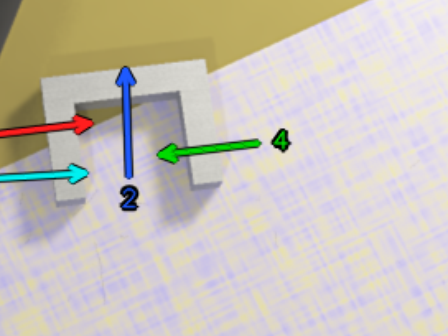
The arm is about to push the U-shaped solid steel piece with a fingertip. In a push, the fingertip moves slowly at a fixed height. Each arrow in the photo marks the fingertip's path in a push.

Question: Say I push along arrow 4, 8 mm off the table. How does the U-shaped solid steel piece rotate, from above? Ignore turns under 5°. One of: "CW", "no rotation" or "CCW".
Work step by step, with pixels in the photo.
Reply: The push goes from (257, 143) to (161, 154).
In the photo, it goes mostly left.
The center of mass is at (128, 119).
The push's line passes below the center of mass.
Pushing left, below the center of mass, turns it clockwise.
Answer: CW
